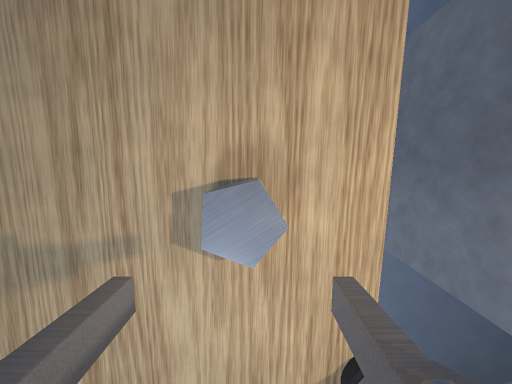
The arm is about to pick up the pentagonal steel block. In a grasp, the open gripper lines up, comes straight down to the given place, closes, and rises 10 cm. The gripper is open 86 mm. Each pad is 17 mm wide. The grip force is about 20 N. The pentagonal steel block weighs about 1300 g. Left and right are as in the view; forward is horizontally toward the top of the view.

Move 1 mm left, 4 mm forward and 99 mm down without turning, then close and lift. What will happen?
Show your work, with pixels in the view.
Open fingertips: (194, 223) and (292, 223)
Their height above the table: 40 mm
Way in: clear.
Between the pads: nothing. They close 3 mm short of it.
Answer: The fingers miss it, and close on air.
